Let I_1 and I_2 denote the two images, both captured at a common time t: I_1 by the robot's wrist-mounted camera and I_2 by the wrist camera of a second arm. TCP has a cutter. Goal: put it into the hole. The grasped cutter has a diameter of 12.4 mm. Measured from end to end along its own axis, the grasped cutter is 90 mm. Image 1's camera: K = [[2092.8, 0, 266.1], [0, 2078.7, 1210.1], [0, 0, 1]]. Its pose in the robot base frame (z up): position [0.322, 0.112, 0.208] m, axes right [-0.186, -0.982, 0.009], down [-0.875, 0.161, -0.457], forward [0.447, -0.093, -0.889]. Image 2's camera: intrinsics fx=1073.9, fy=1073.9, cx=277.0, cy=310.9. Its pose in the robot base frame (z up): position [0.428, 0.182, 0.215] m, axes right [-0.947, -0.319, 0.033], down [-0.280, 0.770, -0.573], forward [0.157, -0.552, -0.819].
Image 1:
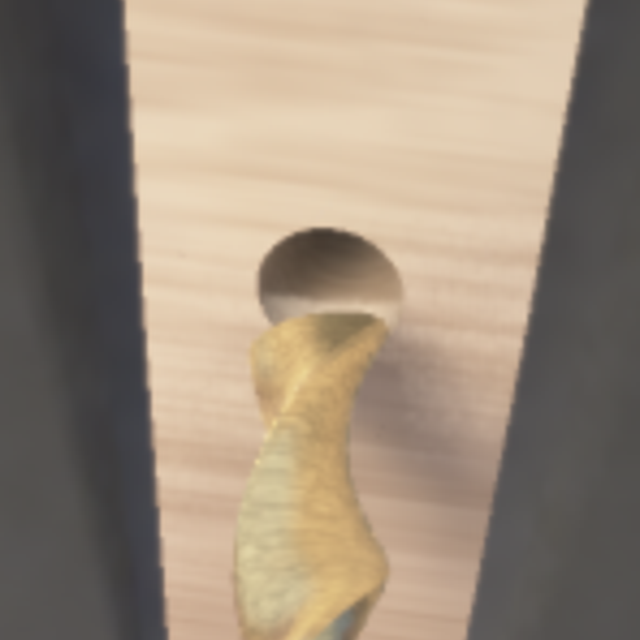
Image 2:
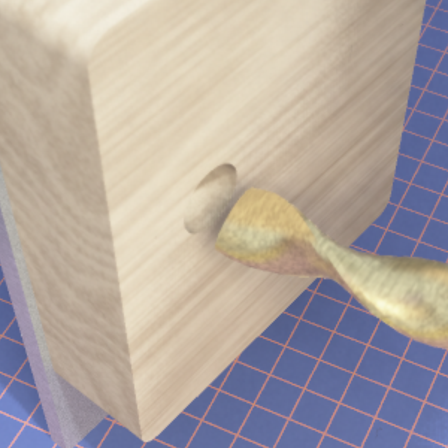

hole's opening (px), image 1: [330, 293]
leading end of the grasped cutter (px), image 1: [318, 342]
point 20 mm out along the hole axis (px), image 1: [291, 458]
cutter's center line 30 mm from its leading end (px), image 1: [311, 579]
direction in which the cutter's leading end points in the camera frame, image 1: [0.03, -0.84, 0.54]
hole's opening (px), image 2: [210, 198]
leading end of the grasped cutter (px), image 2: [235, 218]
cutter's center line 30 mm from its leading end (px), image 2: [403, 290]
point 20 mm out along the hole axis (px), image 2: [308, 263]
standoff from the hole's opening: 5.2 mm
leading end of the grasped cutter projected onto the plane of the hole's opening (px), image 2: [210, 202]
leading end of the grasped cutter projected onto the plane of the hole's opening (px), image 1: [328, 300]
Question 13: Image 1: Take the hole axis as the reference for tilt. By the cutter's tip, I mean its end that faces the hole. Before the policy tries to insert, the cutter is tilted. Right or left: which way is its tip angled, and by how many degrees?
Left, 7 degrees
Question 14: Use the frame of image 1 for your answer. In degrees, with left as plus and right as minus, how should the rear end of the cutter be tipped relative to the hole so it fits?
+7°
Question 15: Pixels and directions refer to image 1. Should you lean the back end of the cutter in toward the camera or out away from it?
away
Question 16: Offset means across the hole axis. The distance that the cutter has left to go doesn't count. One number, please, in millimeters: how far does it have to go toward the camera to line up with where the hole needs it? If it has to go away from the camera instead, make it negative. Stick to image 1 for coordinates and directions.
+0.8 mm
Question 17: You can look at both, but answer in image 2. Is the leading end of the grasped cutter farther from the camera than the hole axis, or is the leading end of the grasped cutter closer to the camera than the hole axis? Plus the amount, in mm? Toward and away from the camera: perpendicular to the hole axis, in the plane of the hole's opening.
farther, 0.5 mm
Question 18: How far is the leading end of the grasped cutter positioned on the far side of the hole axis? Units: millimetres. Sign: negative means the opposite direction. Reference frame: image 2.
0.5
